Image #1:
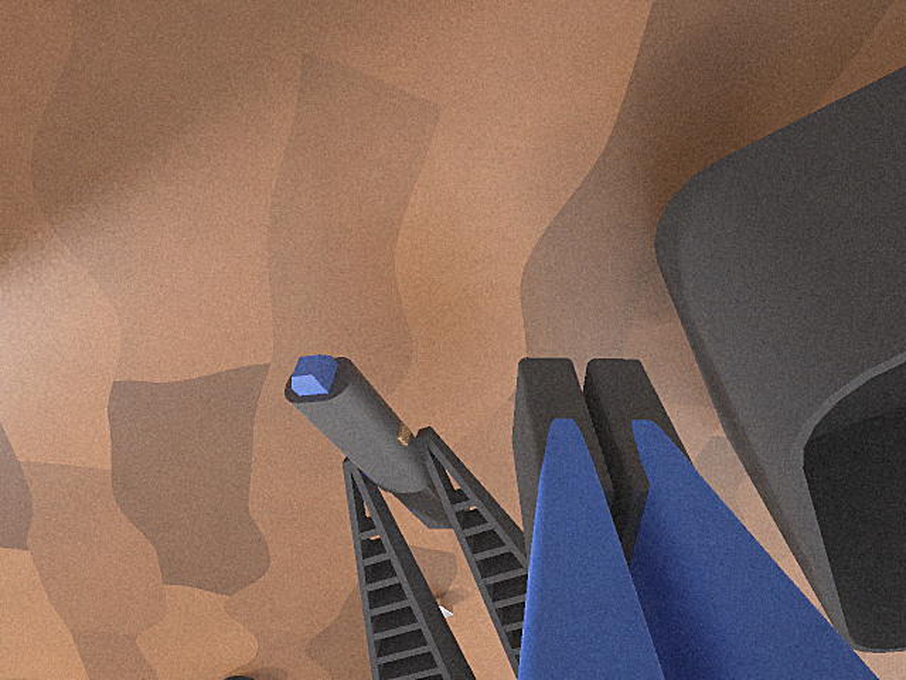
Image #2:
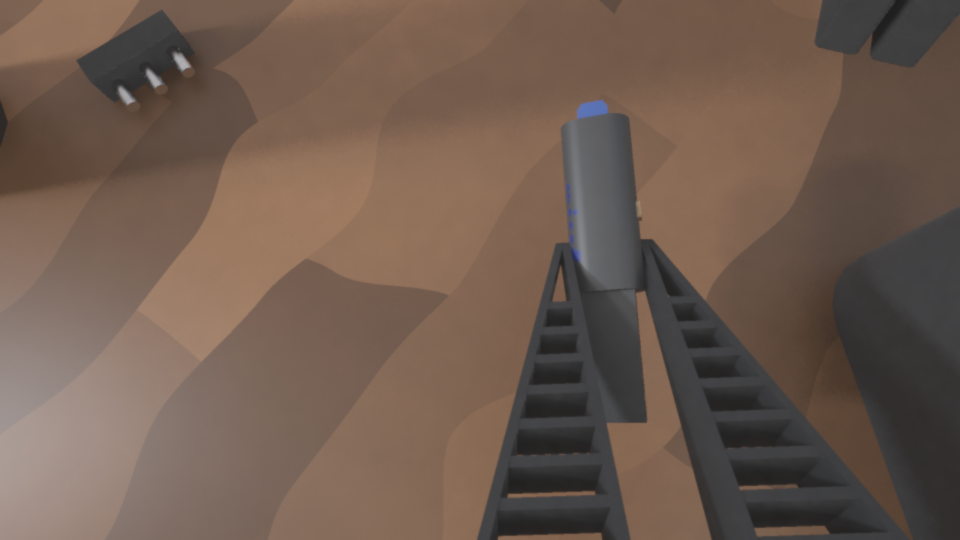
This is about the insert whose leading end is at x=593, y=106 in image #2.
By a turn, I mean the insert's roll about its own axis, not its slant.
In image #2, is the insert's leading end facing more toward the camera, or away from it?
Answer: Away

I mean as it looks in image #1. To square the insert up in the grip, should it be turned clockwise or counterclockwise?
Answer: Counterclockwise
